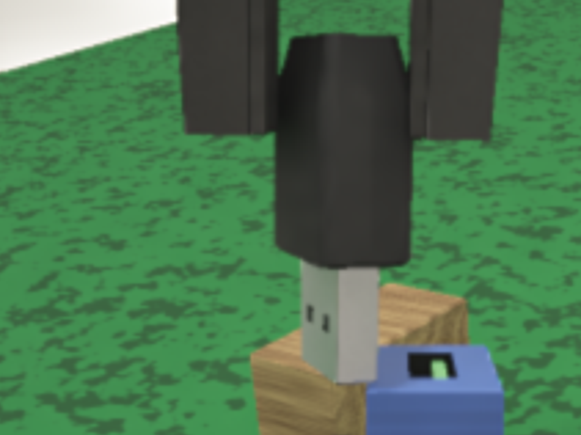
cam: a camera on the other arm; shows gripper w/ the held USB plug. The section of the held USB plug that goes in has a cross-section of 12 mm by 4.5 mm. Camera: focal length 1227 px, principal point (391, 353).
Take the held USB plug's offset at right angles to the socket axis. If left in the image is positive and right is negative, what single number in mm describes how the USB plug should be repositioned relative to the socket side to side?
-9.9 mm

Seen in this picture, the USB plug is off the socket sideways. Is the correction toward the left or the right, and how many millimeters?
Toward the right, 9.9 mm

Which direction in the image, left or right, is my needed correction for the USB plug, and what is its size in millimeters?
Right, 9.9 mm

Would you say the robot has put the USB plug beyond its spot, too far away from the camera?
No

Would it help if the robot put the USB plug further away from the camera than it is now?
Yes

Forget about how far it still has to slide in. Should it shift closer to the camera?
No
